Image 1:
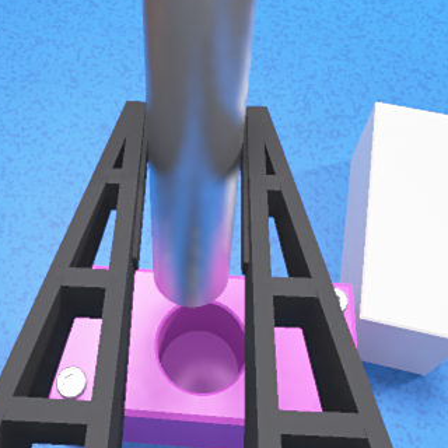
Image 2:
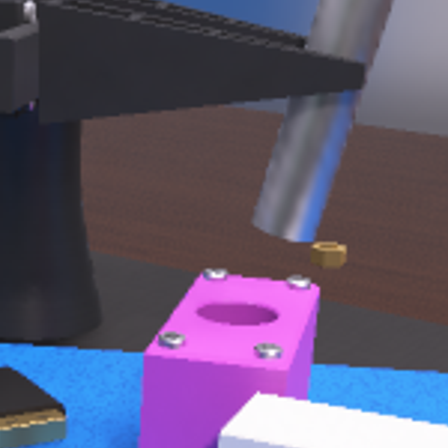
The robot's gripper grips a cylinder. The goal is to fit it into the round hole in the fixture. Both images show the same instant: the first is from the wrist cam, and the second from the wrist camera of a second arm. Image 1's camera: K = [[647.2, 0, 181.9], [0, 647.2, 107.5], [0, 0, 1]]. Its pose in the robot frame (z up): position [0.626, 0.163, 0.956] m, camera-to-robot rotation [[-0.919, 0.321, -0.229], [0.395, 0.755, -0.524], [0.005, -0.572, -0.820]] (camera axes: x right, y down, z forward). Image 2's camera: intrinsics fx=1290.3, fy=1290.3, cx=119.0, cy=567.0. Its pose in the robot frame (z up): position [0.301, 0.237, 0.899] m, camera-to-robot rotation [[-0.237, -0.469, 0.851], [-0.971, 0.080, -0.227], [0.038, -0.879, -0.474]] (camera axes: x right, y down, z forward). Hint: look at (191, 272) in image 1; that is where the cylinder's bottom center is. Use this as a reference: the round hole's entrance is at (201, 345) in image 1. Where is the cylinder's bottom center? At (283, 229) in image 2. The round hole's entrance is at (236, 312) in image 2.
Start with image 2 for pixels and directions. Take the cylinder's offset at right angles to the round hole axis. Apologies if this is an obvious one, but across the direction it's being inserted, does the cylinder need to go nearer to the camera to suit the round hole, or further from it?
nearer
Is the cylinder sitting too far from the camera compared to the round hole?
Yes
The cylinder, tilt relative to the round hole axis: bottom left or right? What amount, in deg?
Left, 12 deg
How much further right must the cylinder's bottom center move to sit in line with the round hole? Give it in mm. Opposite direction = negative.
-10
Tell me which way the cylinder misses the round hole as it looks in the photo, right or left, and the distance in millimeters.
Right, 10 millimeters
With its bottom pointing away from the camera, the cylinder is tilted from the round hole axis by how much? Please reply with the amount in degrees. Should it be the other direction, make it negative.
1
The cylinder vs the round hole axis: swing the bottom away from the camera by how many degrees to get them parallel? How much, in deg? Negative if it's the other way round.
-1
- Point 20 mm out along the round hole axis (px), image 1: (204, 319)
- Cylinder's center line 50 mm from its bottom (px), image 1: (196, 100)
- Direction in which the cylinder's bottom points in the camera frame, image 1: [-0.01, 0.73, 0.68]
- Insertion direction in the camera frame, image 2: [-0.04, 0.88, 0.47]
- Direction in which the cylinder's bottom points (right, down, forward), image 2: [-0.25, 0.83, 0.49]
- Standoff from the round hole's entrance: 21 mm
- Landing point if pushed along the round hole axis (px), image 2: (275, 312)
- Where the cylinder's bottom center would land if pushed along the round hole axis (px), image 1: (189, 304)
